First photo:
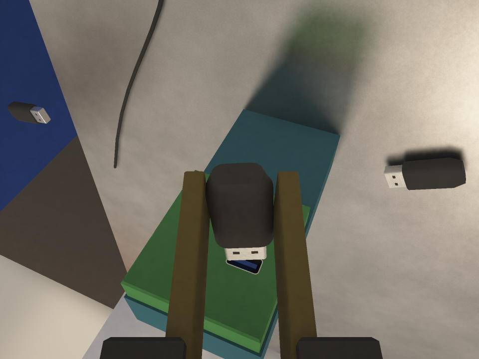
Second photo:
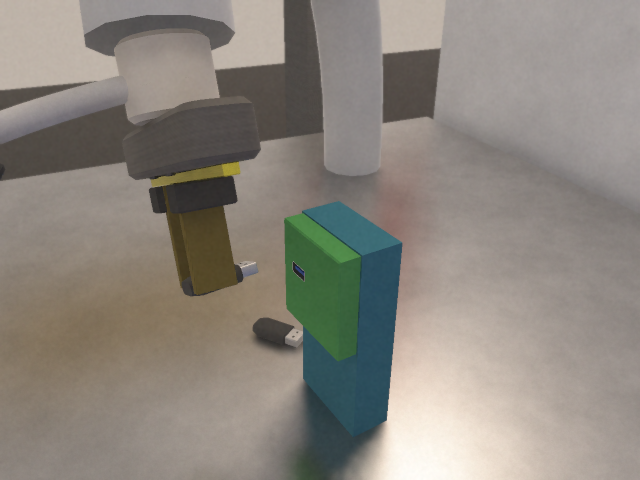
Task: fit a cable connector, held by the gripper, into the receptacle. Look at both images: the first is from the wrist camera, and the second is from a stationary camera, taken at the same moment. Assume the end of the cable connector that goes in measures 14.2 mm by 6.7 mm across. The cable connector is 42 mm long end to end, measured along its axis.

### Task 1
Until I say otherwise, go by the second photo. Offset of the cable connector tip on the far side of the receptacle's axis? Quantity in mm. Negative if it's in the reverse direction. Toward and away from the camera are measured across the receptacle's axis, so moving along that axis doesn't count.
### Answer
-1.9
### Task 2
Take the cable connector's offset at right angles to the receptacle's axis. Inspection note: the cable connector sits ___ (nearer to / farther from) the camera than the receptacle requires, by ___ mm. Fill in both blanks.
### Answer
Nearer to, 1.9 mm
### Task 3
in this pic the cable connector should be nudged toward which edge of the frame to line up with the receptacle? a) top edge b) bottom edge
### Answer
b
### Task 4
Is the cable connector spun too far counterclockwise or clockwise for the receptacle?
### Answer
Counterclockwise
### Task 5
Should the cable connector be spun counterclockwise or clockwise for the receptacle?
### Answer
Clockwise
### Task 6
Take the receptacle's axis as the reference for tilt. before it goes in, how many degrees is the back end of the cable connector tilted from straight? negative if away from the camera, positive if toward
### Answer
+4°
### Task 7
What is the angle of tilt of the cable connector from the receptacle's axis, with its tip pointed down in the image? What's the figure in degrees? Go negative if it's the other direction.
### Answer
-2
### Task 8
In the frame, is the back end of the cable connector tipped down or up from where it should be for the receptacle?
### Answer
down
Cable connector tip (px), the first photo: (246, 251)
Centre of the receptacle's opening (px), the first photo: (244, 261)
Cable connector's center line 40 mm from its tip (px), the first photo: (237, 177)
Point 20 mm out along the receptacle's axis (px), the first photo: (244, 237)
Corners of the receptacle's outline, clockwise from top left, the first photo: (232, 249), (262, 260), (257, 274), (225, 262)
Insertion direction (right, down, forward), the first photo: [0.00, 0.64, 0.77]
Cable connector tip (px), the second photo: (252, 266)
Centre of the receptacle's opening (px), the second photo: (298, 271)
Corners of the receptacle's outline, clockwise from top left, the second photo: (292, 261), (304, 271), (304, 281), (293, 270)
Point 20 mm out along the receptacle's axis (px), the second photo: (269, 280)
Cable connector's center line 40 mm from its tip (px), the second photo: (189, 288)
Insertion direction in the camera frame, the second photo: [0.85, -0.25, 0.47]
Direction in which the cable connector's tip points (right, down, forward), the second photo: [0.81, -0.27, 0.52]
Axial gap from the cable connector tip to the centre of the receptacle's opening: 29.0 mm
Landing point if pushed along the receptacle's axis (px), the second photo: (294, 253)
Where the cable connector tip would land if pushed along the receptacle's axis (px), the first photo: (245, 286)
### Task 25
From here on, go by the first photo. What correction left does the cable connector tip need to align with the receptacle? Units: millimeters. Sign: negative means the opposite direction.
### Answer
0.7
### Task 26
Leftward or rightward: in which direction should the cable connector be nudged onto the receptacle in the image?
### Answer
Leftward
